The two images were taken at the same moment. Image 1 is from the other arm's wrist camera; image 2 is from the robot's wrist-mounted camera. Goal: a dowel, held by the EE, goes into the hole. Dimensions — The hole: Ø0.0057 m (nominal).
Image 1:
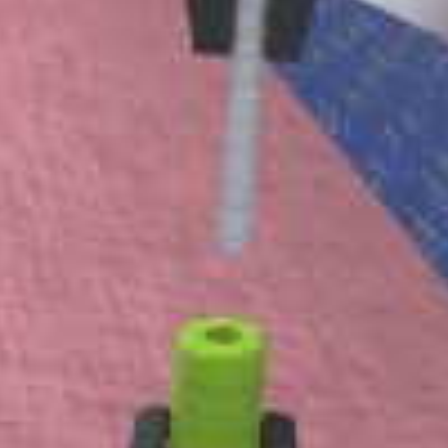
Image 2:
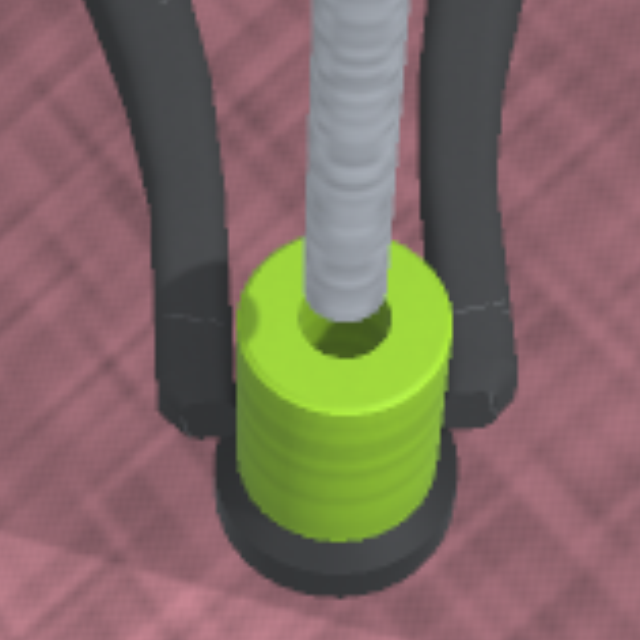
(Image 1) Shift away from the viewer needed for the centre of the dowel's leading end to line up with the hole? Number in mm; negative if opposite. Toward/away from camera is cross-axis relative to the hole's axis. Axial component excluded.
-4

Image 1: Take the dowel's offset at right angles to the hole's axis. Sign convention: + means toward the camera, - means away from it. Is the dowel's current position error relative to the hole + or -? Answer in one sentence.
The error is -.
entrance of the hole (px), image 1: (222, 335)
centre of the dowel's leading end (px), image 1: (233, 250)
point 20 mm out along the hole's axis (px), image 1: (233, 195)
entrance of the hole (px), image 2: (344, 317)
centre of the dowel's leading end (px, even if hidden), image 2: (344, 290)
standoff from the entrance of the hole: 11 mm
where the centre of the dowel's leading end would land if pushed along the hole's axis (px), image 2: (339, 382)
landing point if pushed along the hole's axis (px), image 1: (227, 322)
